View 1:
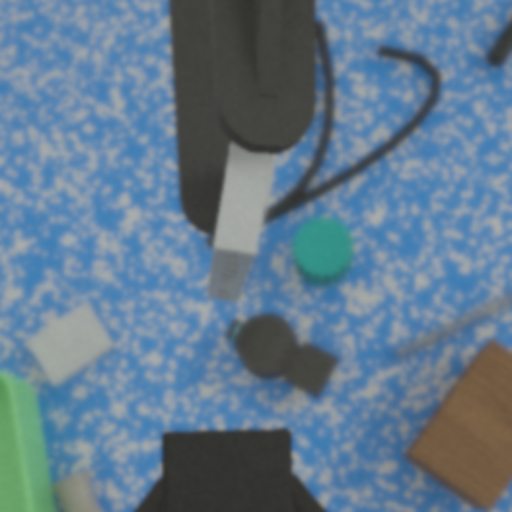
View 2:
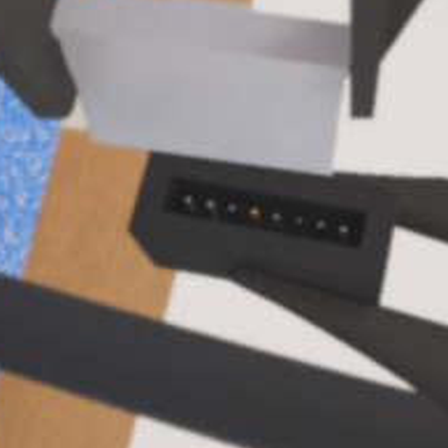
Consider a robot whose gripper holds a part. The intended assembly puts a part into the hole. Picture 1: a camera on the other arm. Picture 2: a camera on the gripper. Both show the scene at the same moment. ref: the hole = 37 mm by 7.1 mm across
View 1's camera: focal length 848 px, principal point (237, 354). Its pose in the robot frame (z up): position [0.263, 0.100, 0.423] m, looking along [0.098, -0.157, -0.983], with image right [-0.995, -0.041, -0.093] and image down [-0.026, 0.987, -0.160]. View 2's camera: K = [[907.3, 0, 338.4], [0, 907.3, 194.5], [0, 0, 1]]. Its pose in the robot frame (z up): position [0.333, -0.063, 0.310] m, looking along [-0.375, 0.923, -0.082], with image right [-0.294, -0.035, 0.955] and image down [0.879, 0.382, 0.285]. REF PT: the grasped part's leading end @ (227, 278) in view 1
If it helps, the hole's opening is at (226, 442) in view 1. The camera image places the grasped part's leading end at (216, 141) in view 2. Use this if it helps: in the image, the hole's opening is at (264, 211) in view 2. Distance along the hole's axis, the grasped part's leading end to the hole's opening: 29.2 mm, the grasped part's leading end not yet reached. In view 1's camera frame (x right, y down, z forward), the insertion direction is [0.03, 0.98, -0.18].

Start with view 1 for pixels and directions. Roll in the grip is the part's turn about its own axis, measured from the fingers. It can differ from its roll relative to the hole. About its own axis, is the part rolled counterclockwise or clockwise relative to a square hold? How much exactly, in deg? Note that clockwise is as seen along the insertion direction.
clockwise, 7°

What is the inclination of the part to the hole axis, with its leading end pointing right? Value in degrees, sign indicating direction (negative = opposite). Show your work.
Leading end at (227, 278)
20 mm back along its center line: (245, 171)
If it were straight, that would be at (225, 171)
The difference has a component of 20.6 px right
At about 5.54 px/mm, that's 20.6 / 5.54 = 3.7 mm
Its rear end leans asin(3.7 / 20) = 11° that way, so its leading end points left
Final answer: -11

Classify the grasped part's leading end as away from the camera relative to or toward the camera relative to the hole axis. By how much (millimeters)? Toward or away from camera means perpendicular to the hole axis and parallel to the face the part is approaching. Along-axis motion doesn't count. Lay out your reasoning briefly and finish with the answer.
View 1: leading end at (227, 278), hole at (226, 442)
View 2: leading end at (216, 141), hole at (264, 211)
Let g be the gap along the axis, d the offset away from view 1's camera, and s the offset to the right in view 1
s ≈ 0.8 mm
In view 1 it looks 28.7 mm out along the axis: 1.0 g - 0.08 d = 28.7
In view 2 it looks -4.5 mm across the axis (right is positive): -0.9 d + 0.44 s = -4.5
Solving: g = 29.1 mm, d = 5.4 mm
Final answer: away, 5.4 mm

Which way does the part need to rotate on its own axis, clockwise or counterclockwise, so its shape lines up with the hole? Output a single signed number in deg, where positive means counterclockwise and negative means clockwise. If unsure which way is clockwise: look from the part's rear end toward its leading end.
-4
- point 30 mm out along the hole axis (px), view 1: (222, 265)
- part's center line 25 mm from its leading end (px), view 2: (205, 37)
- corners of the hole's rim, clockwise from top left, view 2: (171, 175), (367, 212), (360, 249), (161, 211)
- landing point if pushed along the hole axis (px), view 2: (236, 201)
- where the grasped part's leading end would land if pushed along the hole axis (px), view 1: (231, 445)
